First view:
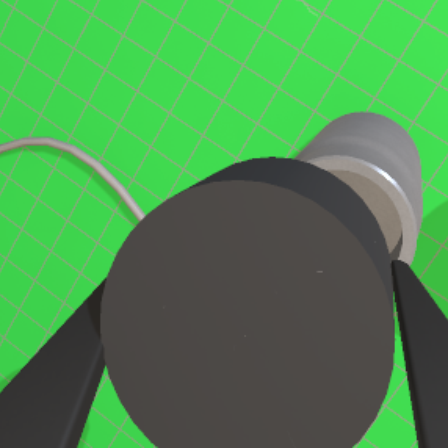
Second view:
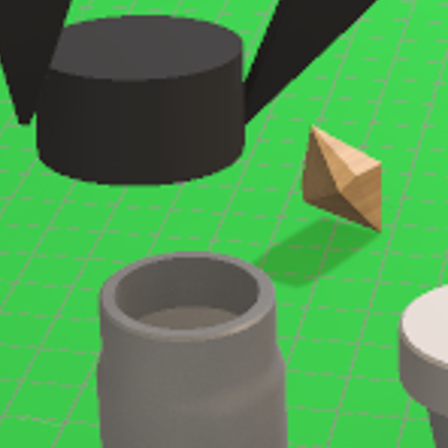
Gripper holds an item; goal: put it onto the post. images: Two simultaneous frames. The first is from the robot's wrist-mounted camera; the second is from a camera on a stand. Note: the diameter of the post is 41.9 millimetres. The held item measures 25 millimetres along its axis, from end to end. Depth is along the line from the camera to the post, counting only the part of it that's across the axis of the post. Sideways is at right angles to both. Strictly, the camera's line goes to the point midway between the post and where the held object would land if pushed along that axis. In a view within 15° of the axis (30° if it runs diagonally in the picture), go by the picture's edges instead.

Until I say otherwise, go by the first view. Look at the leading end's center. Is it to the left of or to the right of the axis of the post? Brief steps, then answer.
Leading end at (274, 273), post at (338, 231)
Gap along the axis ≈ 37.0 mm
Pushed straight on, it lands at (310, 212)
Its miss has a component of 33.8 px to the left
Scale that way ≈ 3.7 px/mm
Offset = 33.8 / 3.7 = 9.1 mm
So: left
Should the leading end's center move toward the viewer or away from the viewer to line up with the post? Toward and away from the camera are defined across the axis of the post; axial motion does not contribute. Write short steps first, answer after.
The first view: leading end at (274, 273), post at (338, 231)
The second view: leading end at (140, 149), post at (186, 292)
Let g be the gap along the axis, d the offset away from the first view's camera, and s the offset to the right in the first view
s ≈ -9.2 mm
In the first view it looks 12.6 mm out along the axis: 0.39 g + 0.92 d + 0.07 s = 12.6
In the second view it looks 33.3 mm out along the axis: 0.87 g - 0.49 d - 0.07 s = 33.3
Solving: g = 36.8 mm, d = -1.2 mm
So: away
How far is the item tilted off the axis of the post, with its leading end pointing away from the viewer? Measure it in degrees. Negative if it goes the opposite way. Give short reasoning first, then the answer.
If it were straight, the item would be seen about 30° from end-on
It's seen about 24° from end-on
Its rear end leans 30 - 24 = 6° toward the viewer, so its leading end points away from the viewer
So: 6
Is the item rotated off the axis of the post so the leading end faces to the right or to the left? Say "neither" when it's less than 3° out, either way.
neither
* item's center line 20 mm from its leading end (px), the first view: (249, 317)
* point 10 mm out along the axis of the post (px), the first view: (333, 246)
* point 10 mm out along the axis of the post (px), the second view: (184, 255)
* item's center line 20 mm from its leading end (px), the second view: (138, 66)
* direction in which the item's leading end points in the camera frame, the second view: [0.05, 0.94, 0.34]
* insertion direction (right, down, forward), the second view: [0.08, 0.90, 0.43]
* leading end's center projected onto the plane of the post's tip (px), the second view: (148, 288)
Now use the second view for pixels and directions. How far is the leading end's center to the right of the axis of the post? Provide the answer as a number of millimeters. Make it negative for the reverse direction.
-8.9
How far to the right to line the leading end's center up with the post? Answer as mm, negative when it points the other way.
8.9
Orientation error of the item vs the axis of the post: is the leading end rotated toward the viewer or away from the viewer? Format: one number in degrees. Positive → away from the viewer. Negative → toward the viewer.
-6
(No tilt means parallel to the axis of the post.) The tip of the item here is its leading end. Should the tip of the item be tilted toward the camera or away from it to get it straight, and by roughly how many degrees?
Away from the camera, 6°
